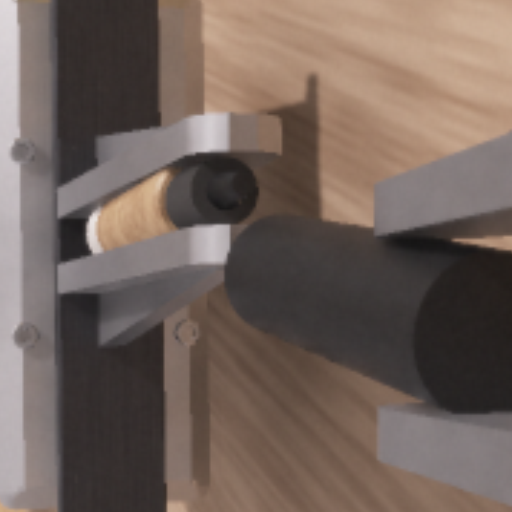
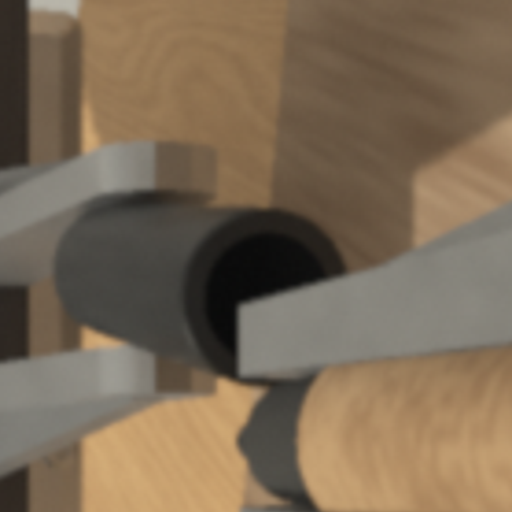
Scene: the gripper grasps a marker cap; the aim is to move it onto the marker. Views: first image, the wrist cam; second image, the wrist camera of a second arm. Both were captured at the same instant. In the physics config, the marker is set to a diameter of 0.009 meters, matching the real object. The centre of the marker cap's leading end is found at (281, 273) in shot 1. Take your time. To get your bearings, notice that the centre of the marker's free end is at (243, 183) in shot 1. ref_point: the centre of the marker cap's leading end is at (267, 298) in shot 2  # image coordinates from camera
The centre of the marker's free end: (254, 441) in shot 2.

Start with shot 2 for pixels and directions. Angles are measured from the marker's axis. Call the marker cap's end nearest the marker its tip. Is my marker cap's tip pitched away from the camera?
No.
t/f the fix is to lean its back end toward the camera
true
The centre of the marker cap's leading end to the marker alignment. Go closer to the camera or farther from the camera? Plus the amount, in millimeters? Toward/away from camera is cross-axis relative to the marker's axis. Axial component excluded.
closer, 4 mm
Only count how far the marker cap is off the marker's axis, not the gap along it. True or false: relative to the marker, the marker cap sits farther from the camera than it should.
True
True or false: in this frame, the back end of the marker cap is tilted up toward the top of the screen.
True
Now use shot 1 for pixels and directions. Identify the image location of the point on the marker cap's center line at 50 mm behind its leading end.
(488, 335)
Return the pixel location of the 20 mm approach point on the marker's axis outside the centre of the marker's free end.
(292, 163)
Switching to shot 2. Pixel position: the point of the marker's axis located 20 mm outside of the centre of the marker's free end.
(170, 441)
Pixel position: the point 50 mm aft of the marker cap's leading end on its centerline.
(119, 270)
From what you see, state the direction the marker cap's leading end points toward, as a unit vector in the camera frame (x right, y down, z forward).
[0.21, 0.13, -0.97]
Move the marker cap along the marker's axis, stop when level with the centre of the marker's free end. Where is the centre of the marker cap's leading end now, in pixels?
(291, 293)
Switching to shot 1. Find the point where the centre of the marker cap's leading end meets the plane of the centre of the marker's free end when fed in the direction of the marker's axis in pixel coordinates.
(269, 275)
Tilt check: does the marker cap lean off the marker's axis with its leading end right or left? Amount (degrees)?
left, 3 degrees
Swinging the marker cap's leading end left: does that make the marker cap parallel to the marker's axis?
no
